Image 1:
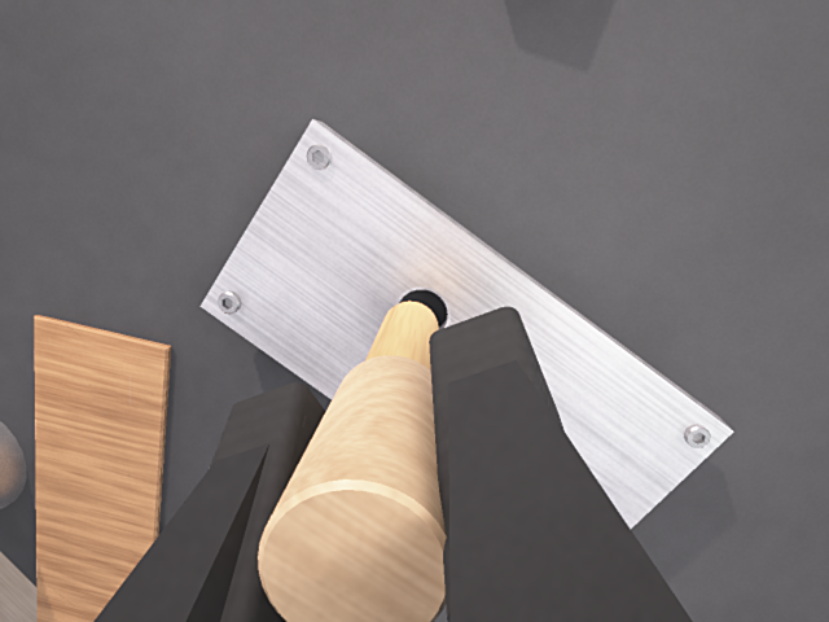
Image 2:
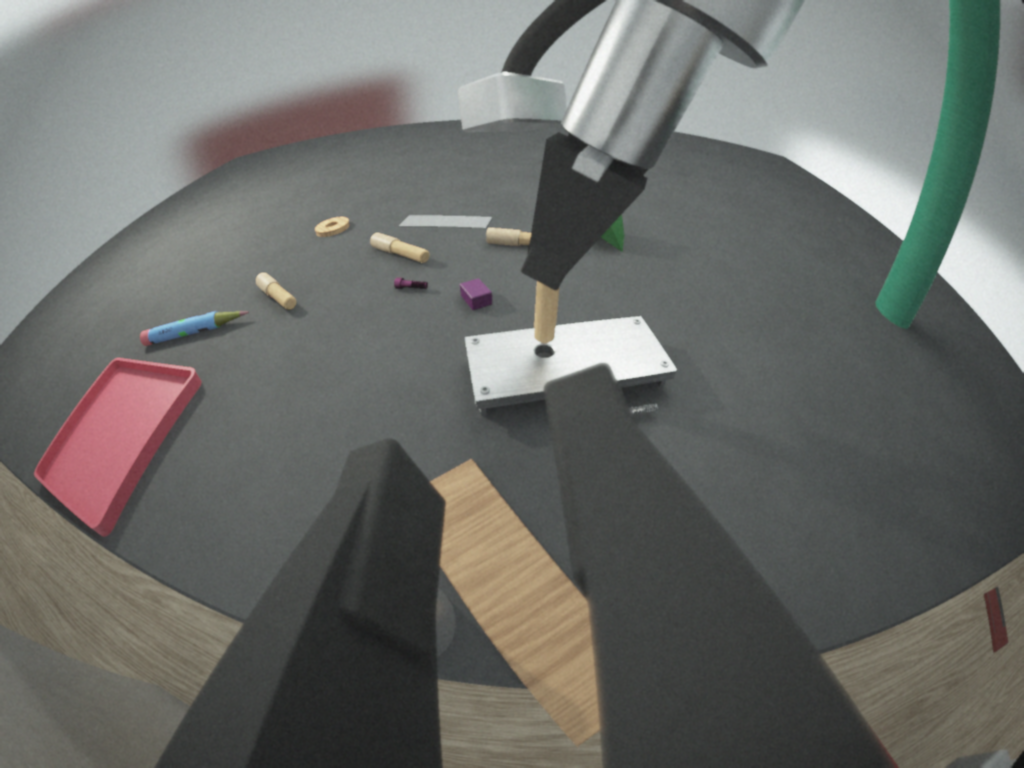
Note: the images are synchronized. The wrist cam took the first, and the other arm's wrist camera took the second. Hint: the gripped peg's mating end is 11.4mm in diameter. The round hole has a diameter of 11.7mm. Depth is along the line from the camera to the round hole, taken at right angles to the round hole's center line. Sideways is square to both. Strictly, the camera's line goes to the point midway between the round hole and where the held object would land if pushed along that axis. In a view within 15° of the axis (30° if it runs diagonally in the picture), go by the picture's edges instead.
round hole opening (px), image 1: (421, 315)
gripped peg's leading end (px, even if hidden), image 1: (410, 327)
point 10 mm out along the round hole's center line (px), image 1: (416, 328)
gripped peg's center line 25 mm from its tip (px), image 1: (401, 366)
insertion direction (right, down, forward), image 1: [0.13, -0.25, 0.96]
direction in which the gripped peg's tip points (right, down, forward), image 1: [0.05, -0.22, 0.97]
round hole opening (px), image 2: (544, 350)
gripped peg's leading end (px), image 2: (544, 338)
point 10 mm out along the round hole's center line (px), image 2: (545, 336)
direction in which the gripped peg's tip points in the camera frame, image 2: [0.00, 0.76, 0.65]
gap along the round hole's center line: 9 mm
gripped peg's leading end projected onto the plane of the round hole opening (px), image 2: (543, 351)
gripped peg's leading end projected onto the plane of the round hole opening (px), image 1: (416, 315)
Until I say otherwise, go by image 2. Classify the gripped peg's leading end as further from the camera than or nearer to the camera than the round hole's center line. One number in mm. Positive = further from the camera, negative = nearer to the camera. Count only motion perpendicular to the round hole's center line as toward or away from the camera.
-1
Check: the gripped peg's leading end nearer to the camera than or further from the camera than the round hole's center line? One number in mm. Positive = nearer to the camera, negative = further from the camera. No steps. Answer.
1
